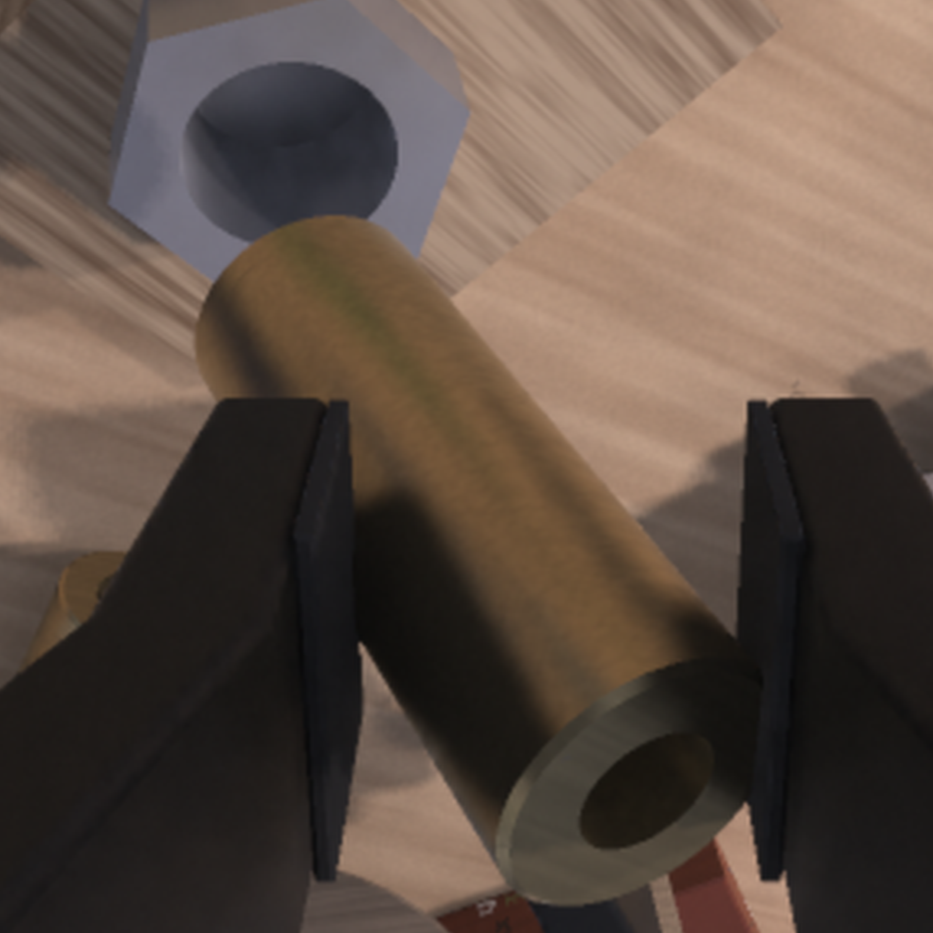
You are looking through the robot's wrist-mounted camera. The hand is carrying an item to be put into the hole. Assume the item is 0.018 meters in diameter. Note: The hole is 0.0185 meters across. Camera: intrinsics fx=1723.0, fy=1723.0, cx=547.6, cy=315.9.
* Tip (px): (310, 321)
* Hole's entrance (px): (290, 158)
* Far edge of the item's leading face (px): (322, 413)
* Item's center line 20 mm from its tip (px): (423, 479)
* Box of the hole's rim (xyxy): [180, 62, 397, 247]
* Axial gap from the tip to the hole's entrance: 23.3 mm
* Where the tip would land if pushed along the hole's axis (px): (290, 157)
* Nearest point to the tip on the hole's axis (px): (311, 322)

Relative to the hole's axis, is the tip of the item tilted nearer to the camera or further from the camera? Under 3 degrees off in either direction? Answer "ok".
ok
